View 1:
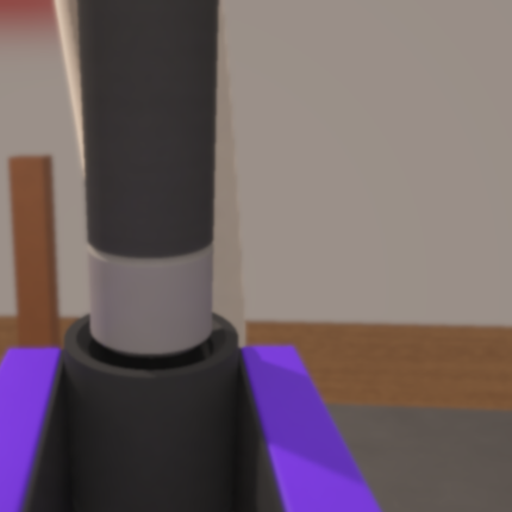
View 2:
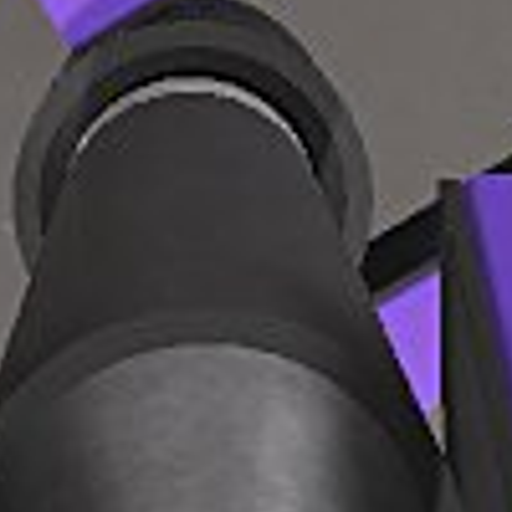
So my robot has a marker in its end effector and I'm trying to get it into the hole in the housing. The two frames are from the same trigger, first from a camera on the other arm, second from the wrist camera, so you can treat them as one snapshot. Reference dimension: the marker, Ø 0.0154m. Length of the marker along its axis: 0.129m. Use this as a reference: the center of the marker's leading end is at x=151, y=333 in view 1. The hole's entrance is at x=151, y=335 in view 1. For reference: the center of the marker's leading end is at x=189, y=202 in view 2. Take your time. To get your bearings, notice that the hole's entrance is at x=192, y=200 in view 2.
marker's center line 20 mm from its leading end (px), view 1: x=149, y=179
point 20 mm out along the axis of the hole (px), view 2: x=194, y=236
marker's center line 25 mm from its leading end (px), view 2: x=191, y=248
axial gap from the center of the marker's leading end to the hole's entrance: 0 mm
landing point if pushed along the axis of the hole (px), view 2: x=189, y=201
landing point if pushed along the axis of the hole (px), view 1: x=151, y=334
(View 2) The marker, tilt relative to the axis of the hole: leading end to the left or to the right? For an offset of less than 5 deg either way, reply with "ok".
ok
